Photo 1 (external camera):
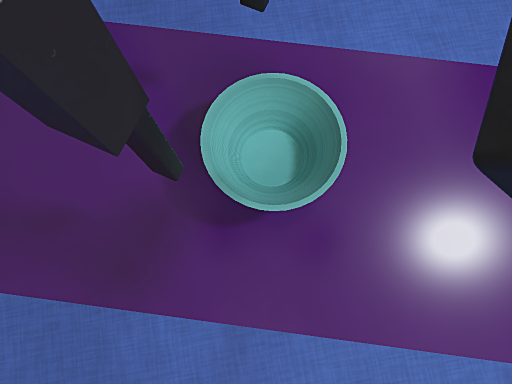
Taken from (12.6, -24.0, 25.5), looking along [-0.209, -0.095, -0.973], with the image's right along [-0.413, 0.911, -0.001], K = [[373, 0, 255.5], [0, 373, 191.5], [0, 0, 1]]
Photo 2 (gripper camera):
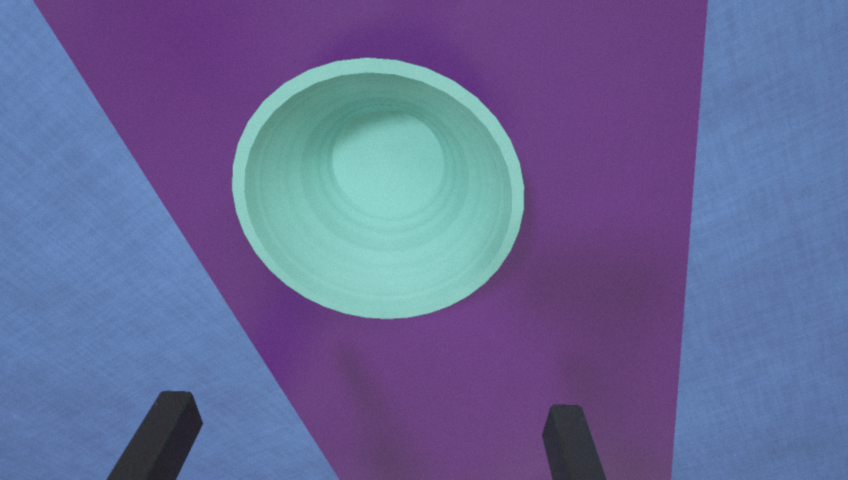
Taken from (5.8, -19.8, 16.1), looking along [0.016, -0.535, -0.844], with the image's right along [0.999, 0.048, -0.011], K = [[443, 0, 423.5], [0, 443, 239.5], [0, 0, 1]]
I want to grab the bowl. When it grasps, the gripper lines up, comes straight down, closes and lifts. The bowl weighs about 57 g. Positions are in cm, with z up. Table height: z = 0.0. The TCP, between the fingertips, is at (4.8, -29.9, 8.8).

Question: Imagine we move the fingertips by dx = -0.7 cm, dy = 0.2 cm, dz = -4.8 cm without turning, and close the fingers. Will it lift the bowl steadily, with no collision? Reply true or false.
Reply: false

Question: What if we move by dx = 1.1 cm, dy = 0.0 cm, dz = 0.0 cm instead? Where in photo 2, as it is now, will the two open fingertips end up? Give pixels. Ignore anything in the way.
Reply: (241, 408) and (585, 420)

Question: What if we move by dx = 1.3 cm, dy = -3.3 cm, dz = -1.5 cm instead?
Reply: (281, 434) and (553, 443)
